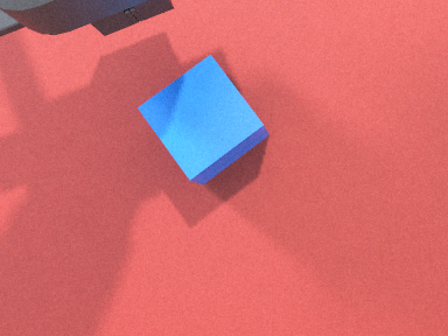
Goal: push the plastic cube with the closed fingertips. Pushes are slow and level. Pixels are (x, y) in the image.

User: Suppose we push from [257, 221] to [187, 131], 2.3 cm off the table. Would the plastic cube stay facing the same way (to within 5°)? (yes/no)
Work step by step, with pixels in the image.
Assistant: In the image, it goes mostly up.
The center of mass is at [206, 122].
The push's line passes left of the center of mass.
Pushing up, left of the center of mass, turns it clockwise.
Answer: no
